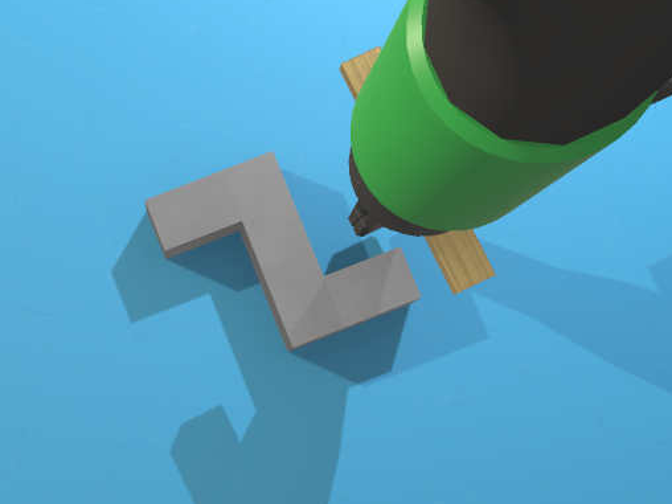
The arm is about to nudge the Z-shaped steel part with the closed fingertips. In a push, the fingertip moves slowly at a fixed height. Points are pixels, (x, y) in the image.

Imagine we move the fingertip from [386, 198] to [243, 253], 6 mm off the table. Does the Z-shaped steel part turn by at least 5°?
Yes.
